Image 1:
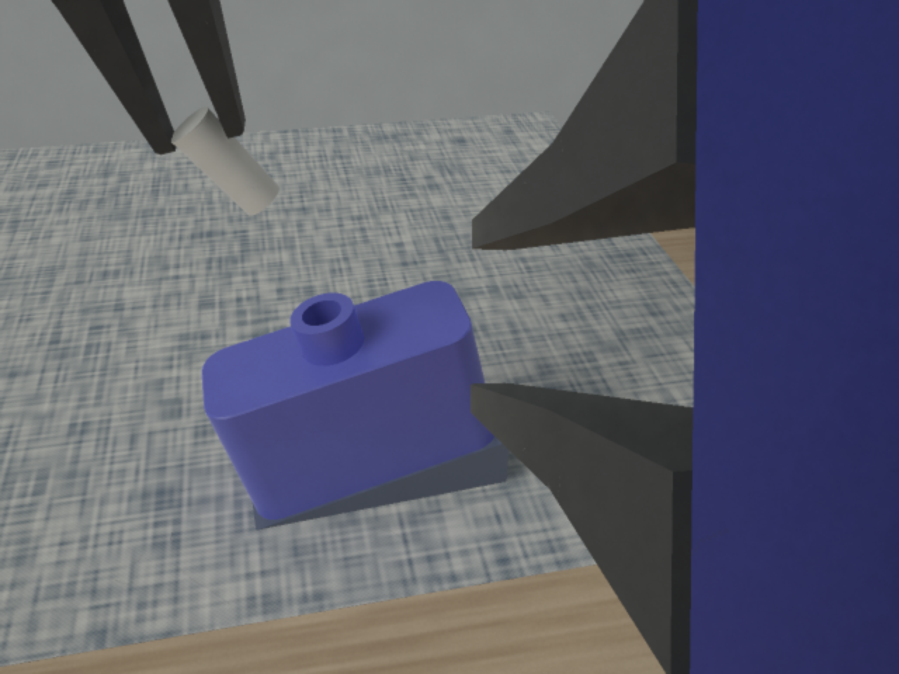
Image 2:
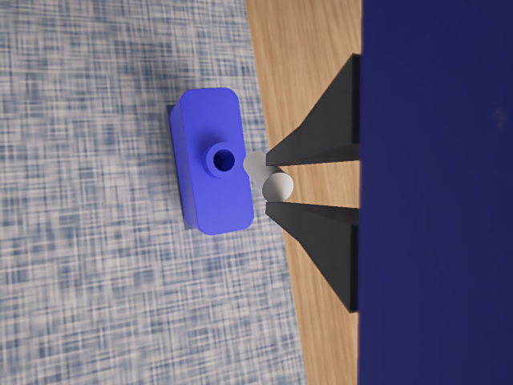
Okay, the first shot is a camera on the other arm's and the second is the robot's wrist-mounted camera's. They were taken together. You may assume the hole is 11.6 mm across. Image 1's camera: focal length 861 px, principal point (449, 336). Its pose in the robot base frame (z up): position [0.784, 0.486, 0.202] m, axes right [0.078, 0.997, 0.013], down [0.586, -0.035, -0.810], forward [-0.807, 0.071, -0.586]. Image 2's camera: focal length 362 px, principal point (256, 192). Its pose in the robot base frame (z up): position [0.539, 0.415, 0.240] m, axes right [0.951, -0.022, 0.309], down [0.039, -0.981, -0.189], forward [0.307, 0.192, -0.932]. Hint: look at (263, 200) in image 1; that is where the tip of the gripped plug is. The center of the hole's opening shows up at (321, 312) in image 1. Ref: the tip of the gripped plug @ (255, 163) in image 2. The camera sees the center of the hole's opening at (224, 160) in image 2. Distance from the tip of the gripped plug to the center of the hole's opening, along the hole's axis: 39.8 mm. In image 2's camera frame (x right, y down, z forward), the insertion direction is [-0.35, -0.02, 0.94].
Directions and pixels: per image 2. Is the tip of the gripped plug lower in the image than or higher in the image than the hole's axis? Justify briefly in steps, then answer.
Tip at (255, 163), hole at (224, 160)
Gap along the axis ≈ 39.8 mm
Pushed straight in, it lands at (229, 167)
Its miss has a component of 7.6 px toward the bottom of the picture
Scale that way ≈ 1.94 px/mm
Offset = 7.6 / 1.94 = 3.9 mm
Final answer: Lower

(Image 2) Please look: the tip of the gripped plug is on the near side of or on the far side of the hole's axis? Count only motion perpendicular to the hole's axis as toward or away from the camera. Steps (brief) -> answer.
Image 2: tip at (255, 163), hole at (224, 160)
Image 1: tip at (263, 200), hole at (321, 312)
Let g be the gap along the axis, d the offset away from image 2's camera, and s the offset downward in image 2
s ≈ 3.9 mm
In image 2 it looks 12.4 mm out along the axis: 0.27 g + 0.96 d - 0.04 s = 12.4
In image 1 it looks 31.7 mm out along the axis: 0.83 g - 0.56 d - 0.01 s = 31.7
Solving: g = 39.6 mm, d = 2.0 mm
Final answer: Far side

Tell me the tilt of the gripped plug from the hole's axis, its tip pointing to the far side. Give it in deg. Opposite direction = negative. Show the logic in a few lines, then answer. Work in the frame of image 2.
Tip at (255, 163)
20 mm back along its center line: (272, 181)
If it were straight, that would be at (274, 160)
The difference has a component of 4.2 px to the near side
At about 2.52 px/mm, that's 4.2 / 2.52 = 1.7 mm
Its tail end leans asin(1.7 / 20) = 5° that way, so its tip points to the far side
Final answer: 5

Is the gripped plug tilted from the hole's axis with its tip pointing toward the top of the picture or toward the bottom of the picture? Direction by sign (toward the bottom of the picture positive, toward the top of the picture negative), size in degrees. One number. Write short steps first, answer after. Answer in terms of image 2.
Tip at (255, 163)
20 mm back along its center line: (272, 181)
If it were straight, that would be at (274, 160)
The difference has a component of 21.0 px toward the bottom of the picture
At about 2.73 px/mm, that's 21.0 / 2.73 = 7.7 mm
Its tail end leans asin(7.7 / 20) = 23° that way, so its tip points toward the top of the picture
Final answer: -23
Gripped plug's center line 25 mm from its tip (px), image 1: (191, 126)
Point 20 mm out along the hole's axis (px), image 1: (300, 255)
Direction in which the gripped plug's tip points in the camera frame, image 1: [0.56, 0.61, 0.56]
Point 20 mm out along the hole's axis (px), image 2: (235, 157)
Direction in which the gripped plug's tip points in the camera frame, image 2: [-0.31, -0.42, 0.85]
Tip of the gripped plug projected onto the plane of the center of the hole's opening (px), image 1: (309, 321)

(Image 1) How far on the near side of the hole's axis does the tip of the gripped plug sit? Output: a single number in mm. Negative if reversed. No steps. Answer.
2.0

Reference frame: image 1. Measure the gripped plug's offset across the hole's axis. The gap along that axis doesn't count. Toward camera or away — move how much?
2.0 mm away from the camera.
